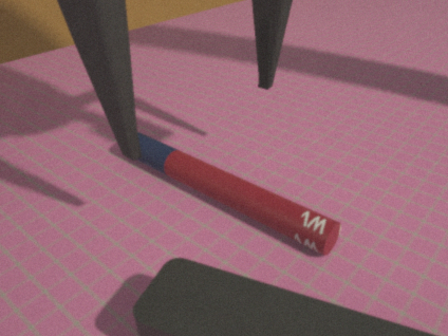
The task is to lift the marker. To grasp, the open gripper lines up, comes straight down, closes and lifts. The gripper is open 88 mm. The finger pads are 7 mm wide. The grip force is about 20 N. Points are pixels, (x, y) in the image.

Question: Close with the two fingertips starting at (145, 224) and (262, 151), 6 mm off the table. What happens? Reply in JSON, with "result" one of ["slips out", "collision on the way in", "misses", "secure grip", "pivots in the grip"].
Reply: {"result": "secure grip"}
